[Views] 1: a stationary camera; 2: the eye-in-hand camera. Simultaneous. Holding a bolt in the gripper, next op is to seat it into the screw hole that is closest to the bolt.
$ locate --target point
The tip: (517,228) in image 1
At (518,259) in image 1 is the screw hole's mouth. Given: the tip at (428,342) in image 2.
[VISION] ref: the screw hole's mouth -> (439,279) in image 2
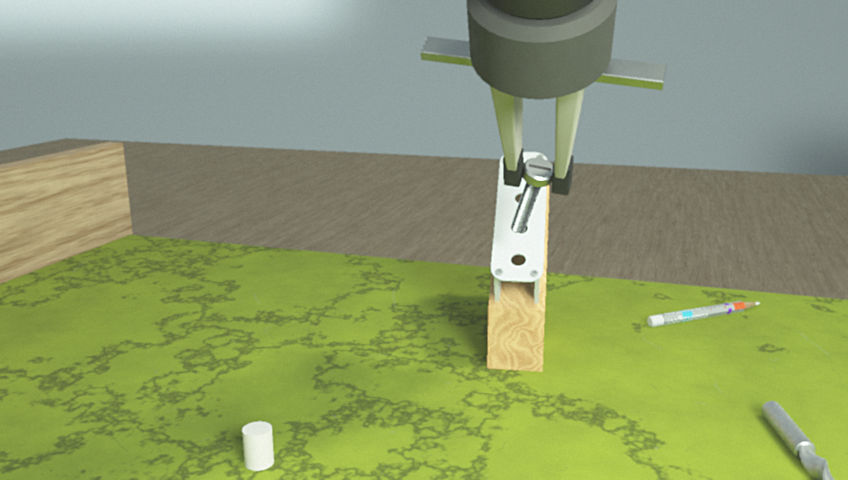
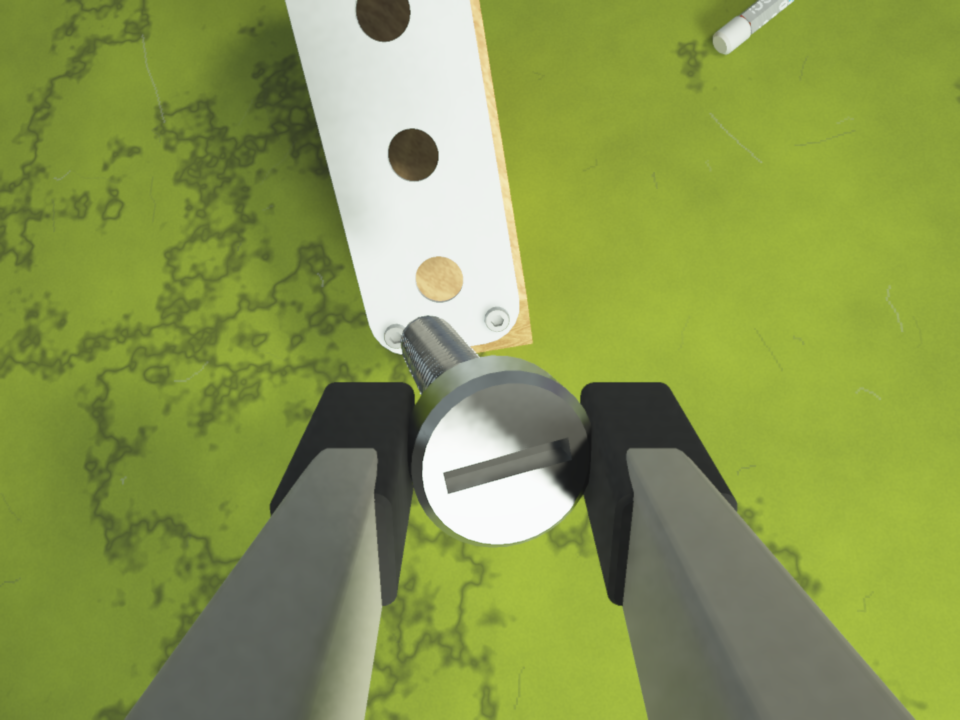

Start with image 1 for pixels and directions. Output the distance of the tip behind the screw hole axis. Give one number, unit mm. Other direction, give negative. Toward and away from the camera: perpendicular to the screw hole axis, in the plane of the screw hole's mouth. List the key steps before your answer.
Image 1: tip at (517,228), screw hole at (518,259)
Image 2: tip at (428,342), screw hole at (439,279)
Let g be the gap along the axis, d the offset away from image 1's camera, and s the offset to the right in image 1
s ≈ -0.2 mm
In image 1 it looks 19.8 mm out along the axis: 0.58 g + 0.82 d = 19.8
In image 2 it looks 10.9 mm out along the axis: 0.29 g - 0.87 d - 0.41 s = 10.9
Solving: g = 35.2 mm, d = -0.7 mm
So: -0.7
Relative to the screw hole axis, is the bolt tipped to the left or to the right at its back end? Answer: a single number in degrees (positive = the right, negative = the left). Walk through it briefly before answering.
Tip at (517,228)
50 mm back along its center line: (538,172)
If it were straight, that would be at (517,176)
The difference has a component of 21.2 px to the right
At about 1.72 px/mm, that's 21.2 / 1.72 = 12.3 mm
Its back end leans asin(12.3 / 50) = 14° that way, so its tip points to the left
So: +14
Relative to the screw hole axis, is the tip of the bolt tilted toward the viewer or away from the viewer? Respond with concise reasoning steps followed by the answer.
Tip at (517,228)
50 mm back along its center line: (538,172)
If it were straight, that would be at (517,176)
The difference has a component of 5.6 px away from the viewer
At about 1.29 px/mm, that's 5.6 / 1.29 = 4.3 mm
Its back end leans asin(4.3 / 50) = 5° that way, so its tip points toward the viewer
So: Toward
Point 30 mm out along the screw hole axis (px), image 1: (518,232)
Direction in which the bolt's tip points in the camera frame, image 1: [-0.15, 0.65, 0.75]
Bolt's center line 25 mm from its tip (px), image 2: (454,383)
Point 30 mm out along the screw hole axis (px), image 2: (430,327)
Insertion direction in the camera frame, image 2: [0.00, -0.39, 0.92]
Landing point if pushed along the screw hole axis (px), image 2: (439,282)
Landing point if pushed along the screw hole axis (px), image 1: (518,260)
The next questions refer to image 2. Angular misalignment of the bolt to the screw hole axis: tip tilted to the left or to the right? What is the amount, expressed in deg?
11° left
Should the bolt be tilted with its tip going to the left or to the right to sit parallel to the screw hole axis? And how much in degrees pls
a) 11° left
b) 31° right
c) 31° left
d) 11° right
d
